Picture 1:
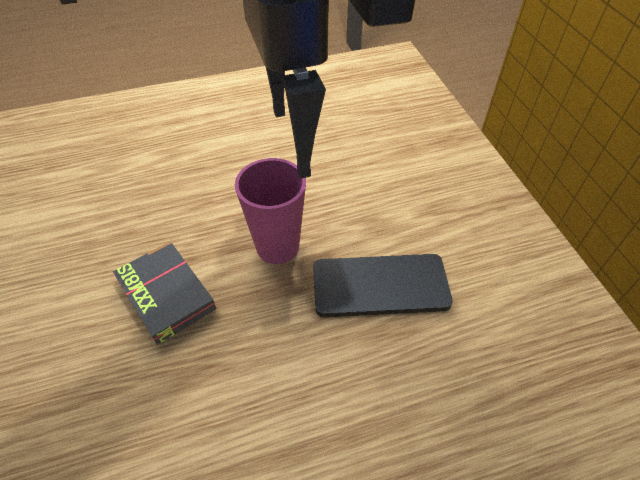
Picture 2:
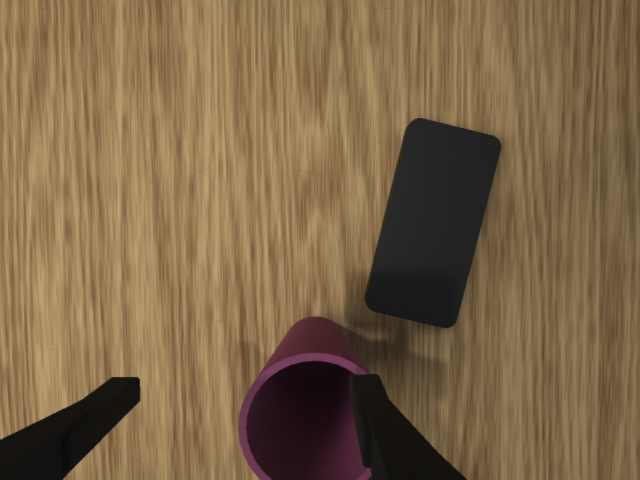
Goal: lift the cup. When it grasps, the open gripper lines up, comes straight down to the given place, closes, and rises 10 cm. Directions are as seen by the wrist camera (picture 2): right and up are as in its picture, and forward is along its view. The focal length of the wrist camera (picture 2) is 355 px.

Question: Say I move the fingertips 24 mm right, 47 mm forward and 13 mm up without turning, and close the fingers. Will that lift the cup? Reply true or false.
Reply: false
